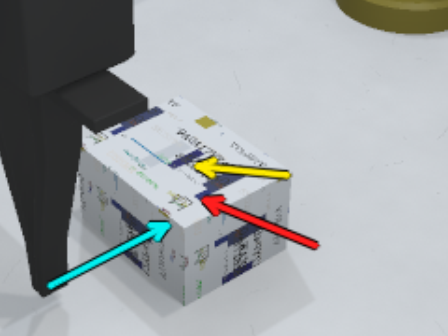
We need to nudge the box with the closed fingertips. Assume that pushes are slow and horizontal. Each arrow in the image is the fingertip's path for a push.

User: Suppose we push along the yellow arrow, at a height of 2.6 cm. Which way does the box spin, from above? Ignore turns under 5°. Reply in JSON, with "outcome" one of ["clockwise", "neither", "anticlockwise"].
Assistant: {"outcome": "anticlockwise"}
